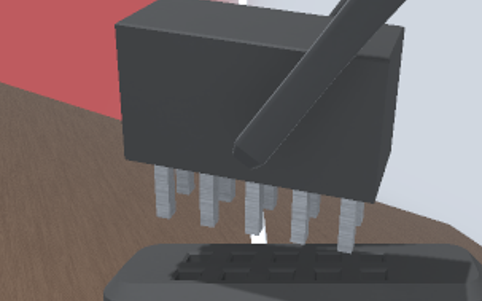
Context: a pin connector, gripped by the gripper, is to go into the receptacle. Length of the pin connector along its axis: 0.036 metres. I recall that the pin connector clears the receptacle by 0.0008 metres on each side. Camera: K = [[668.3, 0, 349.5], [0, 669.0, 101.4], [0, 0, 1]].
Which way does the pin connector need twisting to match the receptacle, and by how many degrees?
Counterclockwise, 11°
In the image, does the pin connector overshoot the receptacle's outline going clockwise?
Yes.
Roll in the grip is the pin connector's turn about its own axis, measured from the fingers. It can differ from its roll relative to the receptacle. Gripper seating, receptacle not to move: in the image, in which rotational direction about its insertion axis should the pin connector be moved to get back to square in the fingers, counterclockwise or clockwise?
Counterclockwise
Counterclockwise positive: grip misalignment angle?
-10°
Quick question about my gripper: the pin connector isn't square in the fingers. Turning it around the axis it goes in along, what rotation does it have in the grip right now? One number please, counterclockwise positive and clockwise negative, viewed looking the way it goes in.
-10°
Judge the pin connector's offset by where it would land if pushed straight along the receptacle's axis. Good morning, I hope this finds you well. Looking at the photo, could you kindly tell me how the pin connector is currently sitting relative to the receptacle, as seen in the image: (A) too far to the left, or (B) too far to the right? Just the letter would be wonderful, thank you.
A
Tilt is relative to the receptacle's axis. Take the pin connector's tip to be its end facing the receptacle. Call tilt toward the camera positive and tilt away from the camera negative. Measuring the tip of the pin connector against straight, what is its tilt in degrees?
-16°
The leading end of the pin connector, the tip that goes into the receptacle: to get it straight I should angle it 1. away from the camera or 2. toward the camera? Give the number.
2
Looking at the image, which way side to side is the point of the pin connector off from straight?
Left
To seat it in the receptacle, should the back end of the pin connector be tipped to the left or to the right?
left
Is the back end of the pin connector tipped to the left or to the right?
right
